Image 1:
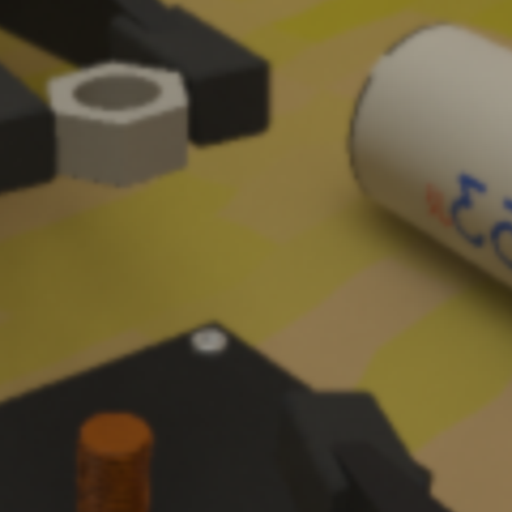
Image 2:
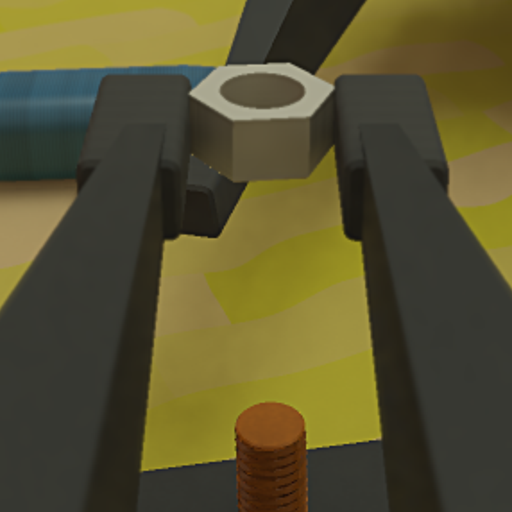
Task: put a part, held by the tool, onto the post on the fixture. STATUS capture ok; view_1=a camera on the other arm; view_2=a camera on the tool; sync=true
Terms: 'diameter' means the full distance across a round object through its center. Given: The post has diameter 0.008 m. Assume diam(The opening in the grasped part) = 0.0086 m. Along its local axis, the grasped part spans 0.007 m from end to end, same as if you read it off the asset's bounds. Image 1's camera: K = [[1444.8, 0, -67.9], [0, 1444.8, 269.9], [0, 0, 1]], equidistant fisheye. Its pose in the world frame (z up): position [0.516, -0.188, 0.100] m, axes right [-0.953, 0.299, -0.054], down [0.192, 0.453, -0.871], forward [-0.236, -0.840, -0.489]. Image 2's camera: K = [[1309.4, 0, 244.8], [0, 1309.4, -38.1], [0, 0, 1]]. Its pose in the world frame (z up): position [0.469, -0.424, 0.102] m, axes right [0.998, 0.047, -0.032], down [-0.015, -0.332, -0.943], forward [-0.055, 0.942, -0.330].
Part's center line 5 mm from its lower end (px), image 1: (117, 109)
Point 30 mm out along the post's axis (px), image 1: (118, 184)
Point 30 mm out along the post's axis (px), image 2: (262, 180)
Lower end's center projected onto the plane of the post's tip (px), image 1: (116, 432)
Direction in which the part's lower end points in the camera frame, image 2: [-0.01, 0.94, 0.33]
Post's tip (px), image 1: (115, 431)
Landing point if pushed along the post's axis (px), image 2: (270, 422)
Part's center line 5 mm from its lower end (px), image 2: (262, 106)
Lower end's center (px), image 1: (119, 155)
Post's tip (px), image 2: (270, 423)
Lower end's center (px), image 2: (261, 151)
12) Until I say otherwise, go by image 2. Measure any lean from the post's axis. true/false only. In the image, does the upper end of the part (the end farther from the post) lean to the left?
false
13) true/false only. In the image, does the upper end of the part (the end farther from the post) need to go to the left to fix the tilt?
true
